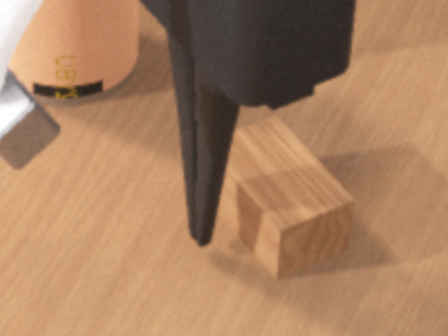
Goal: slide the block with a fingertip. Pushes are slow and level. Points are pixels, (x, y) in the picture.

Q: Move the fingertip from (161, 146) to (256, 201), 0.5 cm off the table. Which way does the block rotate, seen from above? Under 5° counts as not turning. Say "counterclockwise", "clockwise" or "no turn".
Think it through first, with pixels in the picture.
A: In the picture, it goes mostly right.
The center of mass is at (275, 196). Projected to the push's height, it's at (274, 212).
The push's line passes through the center of mass.
Pushing right, through the center of mass, slides it with almost no turn.
Answer: no turn
